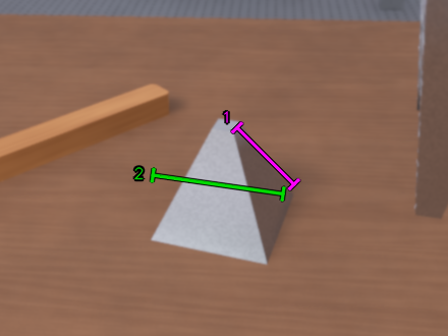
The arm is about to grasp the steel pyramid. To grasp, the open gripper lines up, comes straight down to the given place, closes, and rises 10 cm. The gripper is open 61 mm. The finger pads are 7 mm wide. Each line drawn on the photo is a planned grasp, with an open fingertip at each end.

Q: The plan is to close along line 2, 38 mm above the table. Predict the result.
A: The fingers miss it, and close on air.
